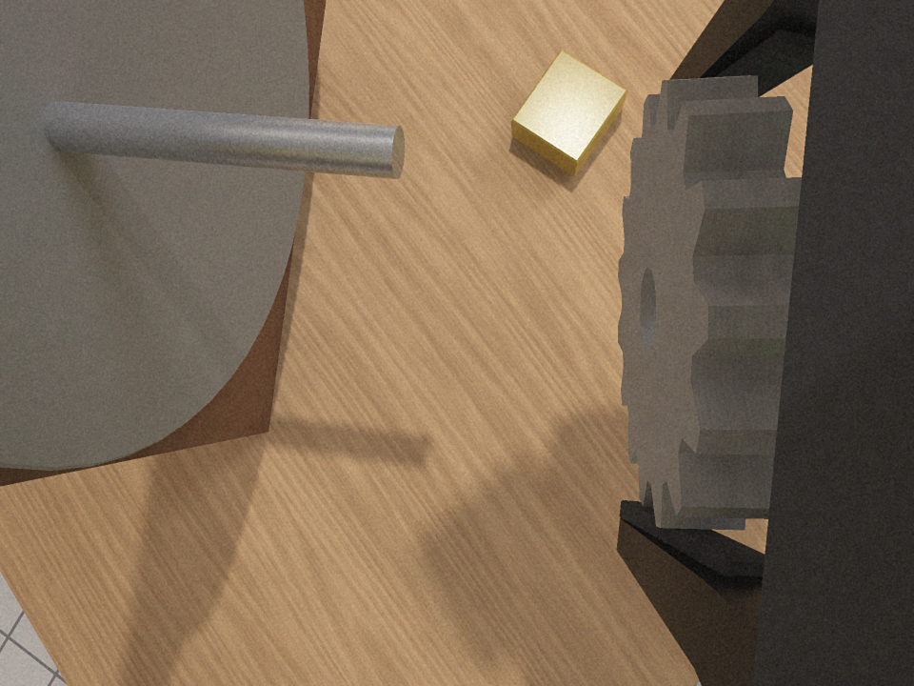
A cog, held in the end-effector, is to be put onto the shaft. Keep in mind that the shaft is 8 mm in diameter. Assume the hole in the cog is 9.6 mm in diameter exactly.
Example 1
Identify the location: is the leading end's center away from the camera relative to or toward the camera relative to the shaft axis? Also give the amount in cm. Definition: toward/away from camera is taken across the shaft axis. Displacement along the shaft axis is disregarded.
toward, 2.26 cm
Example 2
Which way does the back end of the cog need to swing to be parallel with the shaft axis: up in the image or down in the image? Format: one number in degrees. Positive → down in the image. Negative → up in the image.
7
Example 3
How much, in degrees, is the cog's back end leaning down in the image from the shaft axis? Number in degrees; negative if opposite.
-7
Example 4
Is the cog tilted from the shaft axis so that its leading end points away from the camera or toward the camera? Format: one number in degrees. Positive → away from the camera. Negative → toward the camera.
-2
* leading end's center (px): (647, 308)
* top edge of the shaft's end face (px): (400, 125)
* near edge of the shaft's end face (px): (392, 149)
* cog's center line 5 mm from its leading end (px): (692, 307)
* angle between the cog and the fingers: 72 degrees
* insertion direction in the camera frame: [-0.99, -0.11, 0.13]
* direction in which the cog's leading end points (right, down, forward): [-0.99, 0.01, 0.12]
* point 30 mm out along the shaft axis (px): (595, 167)
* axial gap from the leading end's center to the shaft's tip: 3.66 cm
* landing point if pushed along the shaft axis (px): (345, 277)
